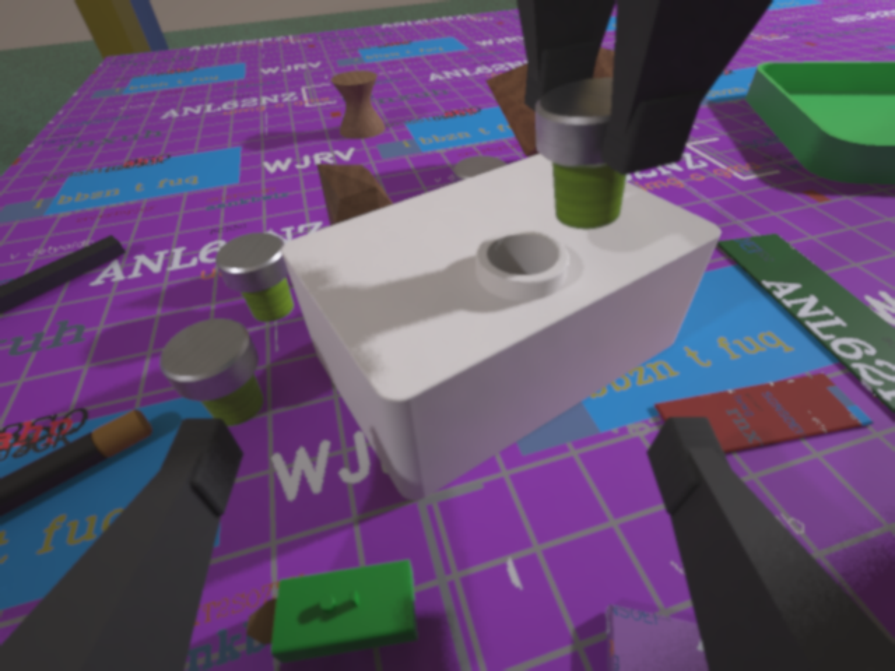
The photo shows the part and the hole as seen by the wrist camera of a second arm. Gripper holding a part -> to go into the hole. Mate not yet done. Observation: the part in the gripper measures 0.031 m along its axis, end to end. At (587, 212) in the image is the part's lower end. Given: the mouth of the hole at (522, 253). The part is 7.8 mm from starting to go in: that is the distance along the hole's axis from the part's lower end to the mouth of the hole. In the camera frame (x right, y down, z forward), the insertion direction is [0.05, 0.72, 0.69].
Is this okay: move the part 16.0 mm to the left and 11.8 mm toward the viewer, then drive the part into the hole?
No. Swing the part's rear end 7° to the right, pivoting on its lower end. Then make that move, and slide it straight in.

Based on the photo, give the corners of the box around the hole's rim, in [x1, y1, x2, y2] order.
[486, 234, 558, 275]

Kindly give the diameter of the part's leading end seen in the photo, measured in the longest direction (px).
65

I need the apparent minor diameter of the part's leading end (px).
33

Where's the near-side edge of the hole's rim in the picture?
(517, 275)

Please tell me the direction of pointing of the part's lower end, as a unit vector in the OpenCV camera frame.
[0.17, 0.71, 0.68]

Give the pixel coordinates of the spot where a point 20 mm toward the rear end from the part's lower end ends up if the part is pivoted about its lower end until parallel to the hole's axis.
(601, 140)

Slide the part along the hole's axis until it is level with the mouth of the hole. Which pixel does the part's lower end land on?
(582, 236)
